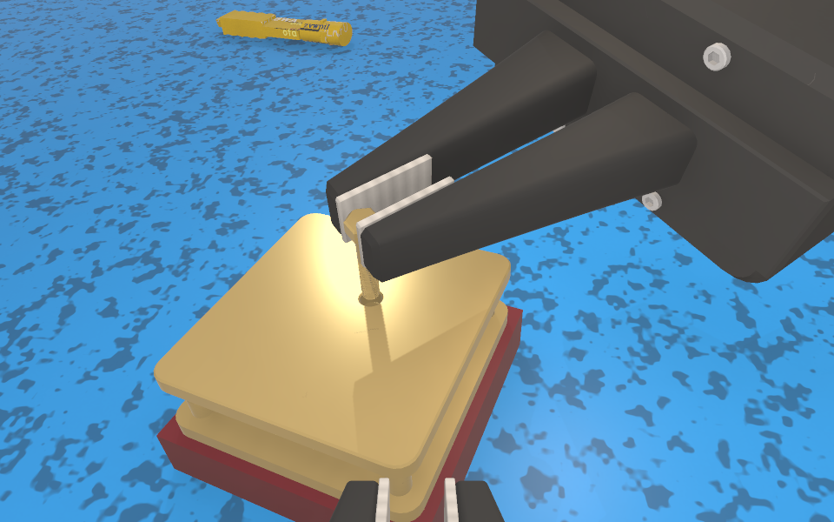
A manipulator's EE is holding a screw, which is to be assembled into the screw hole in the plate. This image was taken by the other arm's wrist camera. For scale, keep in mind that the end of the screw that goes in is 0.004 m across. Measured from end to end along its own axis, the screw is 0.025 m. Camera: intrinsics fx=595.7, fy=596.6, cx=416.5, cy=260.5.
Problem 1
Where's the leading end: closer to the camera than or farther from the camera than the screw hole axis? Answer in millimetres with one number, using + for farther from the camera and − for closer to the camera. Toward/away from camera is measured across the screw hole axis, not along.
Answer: -0.3
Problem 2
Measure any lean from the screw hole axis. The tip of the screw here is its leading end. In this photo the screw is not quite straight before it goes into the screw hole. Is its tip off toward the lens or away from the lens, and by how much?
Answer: Away from the lens, 14°
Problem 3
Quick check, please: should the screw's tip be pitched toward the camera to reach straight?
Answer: Yes
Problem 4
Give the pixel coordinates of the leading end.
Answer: (370, 293)
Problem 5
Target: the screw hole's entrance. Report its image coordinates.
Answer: (370, 297)
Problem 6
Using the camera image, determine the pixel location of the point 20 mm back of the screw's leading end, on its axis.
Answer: (364, 235)
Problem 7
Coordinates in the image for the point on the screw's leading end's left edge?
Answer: (361, 294)
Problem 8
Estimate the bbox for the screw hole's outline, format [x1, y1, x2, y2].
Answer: [359, 290, 382, 305]
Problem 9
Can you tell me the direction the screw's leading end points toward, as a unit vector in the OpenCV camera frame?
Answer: [0.00, 0.60, 0.80]
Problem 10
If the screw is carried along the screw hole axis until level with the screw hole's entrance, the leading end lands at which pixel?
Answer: (371, 298)
